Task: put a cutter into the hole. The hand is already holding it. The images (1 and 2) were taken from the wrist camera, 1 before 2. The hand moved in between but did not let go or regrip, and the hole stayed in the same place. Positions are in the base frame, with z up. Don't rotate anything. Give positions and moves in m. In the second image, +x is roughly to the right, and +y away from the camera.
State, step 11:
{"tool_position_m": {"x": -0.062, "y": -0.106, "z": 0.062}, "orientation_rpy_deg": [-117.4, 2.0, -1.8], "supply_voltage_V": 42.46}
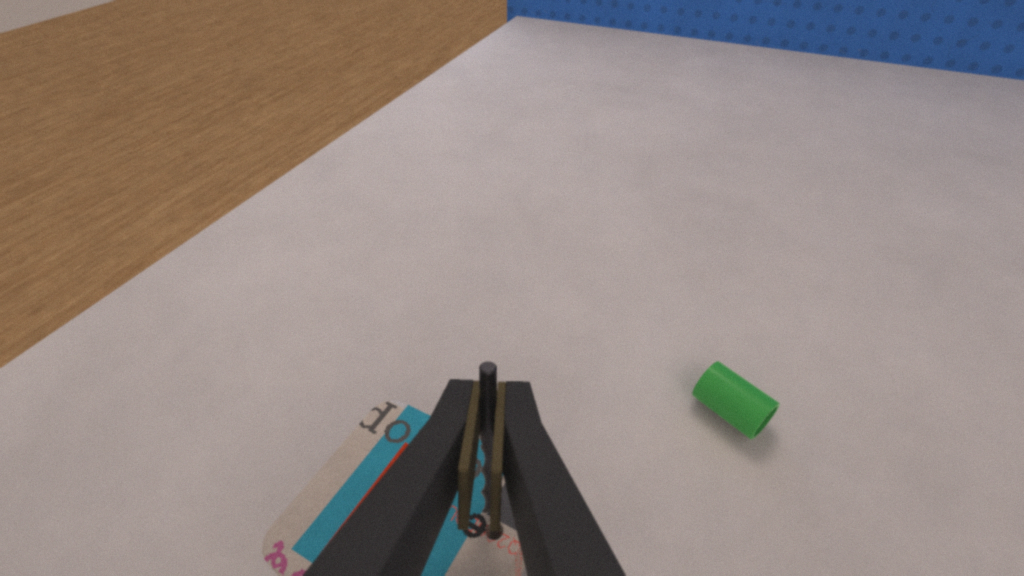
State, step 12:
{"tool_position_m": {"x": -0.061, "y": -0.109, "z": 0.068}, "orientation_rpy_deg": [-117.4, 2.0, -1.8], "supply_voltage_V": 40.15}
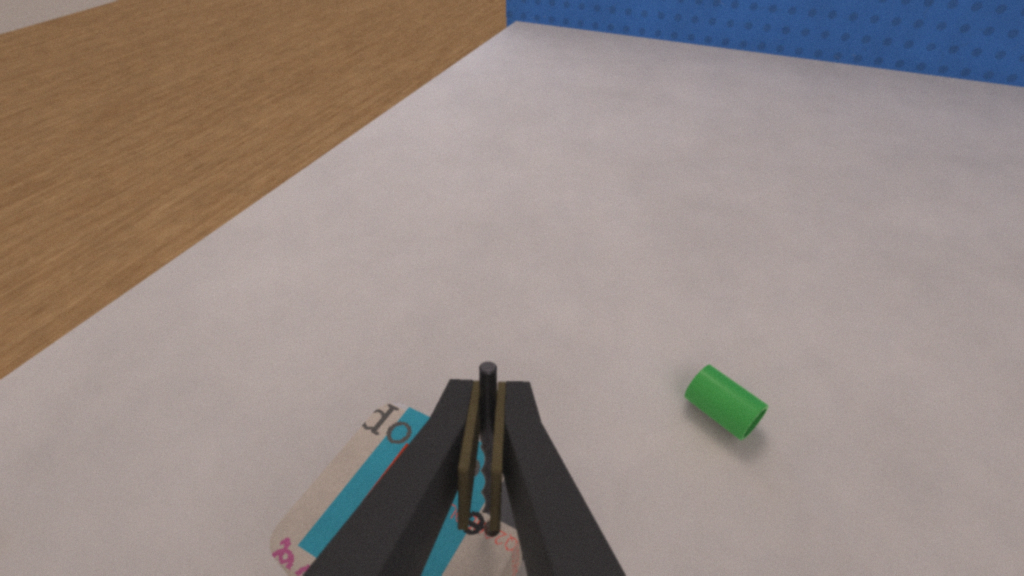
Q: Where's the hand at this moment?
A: {"x": -0.061, "y": -0.109, "z": 0.068}
